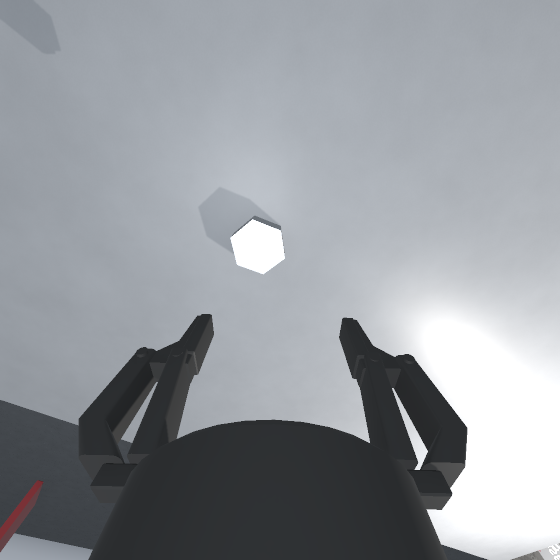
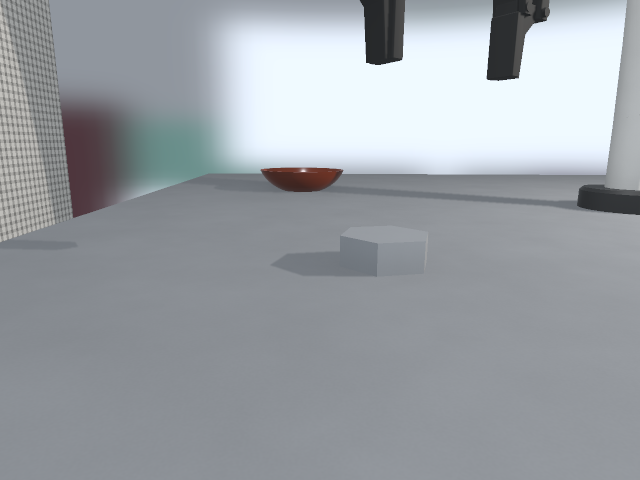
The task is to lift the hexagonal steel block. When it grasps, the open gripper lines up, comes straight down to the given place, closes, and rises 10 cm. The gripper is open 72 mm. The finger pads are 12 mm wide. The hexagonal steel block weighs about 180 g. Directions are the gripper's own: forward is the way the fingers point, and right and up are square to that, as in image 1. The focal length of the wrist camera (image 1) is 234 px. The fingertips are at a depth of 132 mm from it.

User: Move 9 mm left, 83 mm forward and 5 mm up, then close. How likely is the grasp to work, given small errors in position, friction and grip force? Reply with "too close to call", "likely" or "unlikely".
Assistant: too close to call

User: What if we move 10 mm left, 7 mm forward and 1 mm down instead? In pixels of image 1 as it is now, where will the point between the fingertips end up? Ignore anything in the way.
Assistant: (259, 320)

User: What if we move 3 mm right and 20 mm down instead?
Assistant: (281, 353)
